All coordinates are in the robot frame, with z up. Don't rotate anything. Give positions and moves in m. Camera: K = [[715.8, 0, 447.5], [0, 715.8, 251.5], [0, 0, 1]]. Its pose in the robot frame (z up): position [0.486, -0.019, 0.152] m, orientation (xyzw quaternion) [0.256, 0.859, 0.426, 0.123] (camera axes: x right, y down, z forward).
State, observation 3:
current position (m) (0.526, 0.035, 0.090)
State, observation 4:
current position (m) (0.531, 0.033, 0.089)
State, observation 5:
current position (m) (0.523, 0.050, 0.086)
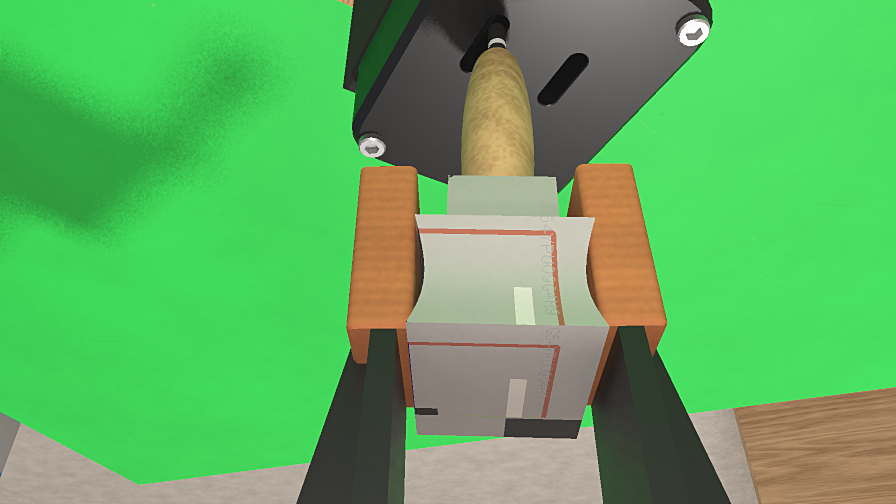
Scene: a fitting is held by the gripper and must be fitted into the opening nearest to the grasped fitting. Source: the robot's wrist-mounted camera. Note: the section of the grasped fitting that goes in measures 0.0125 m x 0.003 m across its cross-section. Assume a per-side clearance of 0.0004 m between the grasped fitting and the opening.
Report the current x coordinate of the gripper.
0.523 m

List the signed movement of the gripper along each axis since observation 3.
(-0.003, 0.015, -0.004)

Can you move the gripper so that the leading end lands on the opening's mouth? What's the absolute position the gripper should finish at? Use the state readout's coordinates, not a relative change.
(0.524, 0.048, 0.086)
